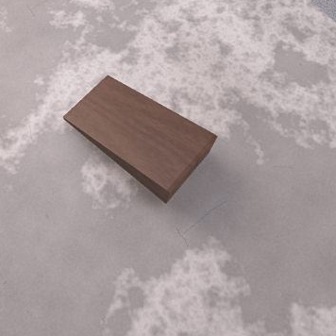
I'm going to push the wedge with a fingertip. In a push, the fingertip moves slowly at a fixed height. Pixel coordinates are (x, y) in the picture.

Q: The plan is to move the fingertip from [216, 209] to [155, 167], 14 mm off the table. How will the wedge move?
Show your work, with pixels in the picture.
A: In the picture, it goes mostly left.
The center of mass is at [148, 140].
The push's line passes below the center of mass.
Pushing left, below the center of mass, turns it clockwise.
Answer: It slides, and turns clockwise by about 10° (seen from above).
